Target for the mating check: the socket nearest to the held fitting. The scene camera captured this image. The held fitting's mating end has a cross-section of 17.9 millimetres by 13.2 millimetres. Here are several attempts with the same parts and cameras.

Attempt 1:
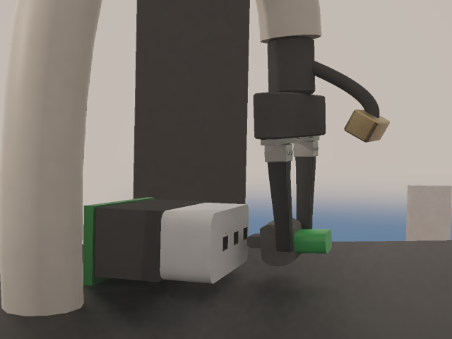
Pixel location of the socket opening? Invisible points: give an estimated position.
(245,233)

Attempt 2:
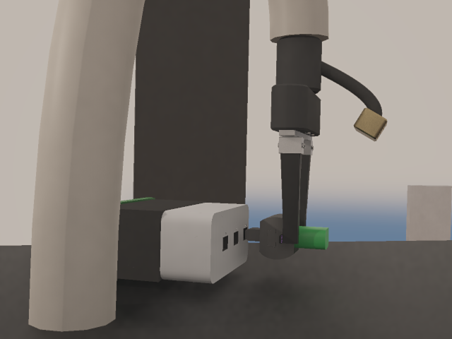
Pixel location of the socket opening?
(245,233)

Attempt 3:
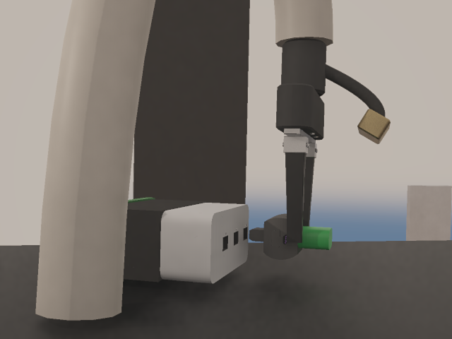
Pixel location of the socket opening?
(245,233)
